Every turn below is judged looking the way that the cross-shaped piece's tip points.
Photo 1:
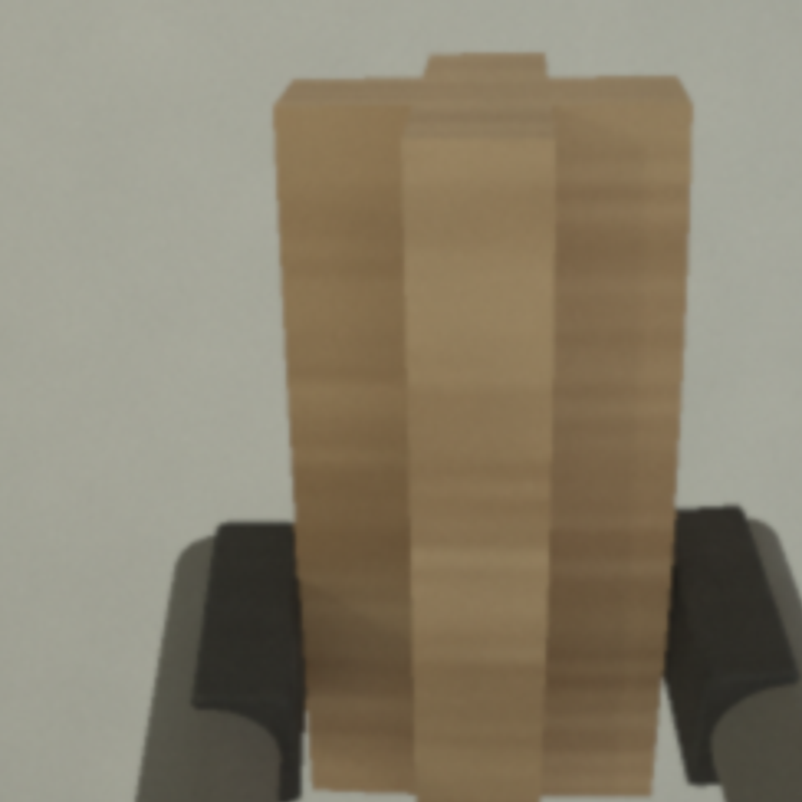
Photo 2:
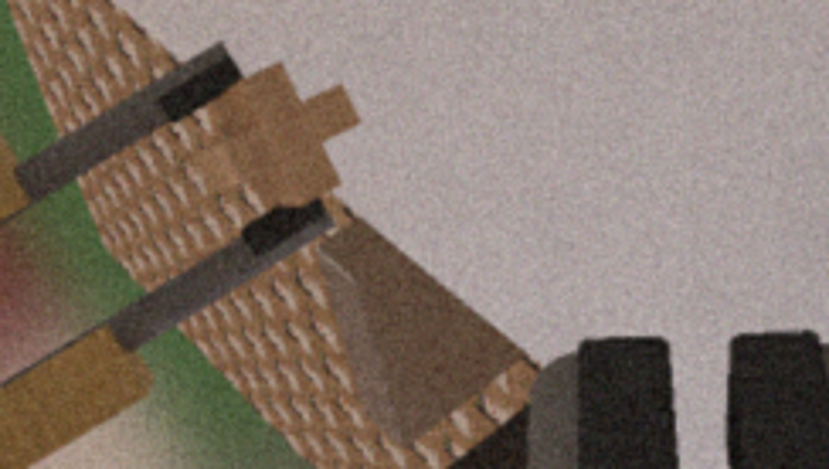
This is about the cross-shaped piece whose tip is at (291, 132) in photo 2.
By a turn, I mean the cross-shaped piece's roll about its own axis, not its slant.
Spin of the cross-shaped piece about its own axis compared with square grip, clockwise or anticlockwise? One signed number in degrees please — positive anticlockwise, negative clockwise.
5.6

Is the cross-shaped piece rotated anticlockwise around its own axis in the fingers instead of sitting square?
yes
